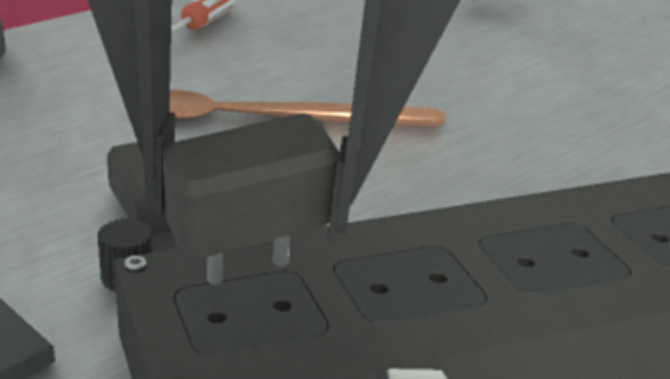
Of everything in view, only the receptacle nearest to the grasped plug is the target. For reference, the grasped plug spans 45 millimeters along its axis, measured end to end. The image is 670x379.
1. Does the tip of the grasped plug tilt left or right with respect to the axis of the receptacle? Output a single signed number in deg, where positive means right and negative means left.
0.0
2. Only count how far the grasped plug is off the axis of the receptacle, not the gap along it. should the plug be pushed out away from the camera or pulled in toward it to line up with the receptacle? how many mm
pulled in toward the camera, 2.2 mm
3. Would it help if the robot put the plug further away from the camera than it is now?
No
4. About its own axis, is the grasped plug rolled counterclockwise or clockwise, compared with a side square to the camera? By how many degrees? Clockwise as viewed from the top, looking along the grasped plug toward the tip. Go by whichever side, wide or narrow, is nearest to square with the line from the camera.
counterclockwise, 21.3 deg
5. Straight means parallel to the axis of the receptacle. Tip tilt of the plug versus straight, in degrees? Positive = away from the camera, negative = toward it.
+12.6°
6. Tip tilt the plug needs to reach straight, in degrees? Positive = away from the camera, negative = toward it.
-12.6°
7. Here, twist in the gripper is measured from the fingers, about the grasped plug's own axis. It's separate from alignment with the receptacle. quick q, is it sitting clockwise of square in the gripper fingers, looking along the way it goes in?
no
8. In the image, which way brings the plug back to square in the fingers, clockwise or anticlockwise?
clockwise
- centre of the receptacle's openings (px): [249, 310]
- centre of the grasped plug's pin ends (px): [248, 270]
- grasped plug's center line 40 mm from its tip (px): [250, 161]
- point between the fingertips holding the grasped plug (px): [248, 213]
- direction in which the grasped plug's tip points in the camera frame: [-0.02, 0.72, 0.70]
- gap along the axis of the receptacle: 12.1 mm
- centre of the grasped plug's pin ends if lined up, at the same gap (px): [250, 275]
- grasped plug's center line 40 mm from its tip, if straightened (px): [251, 141]
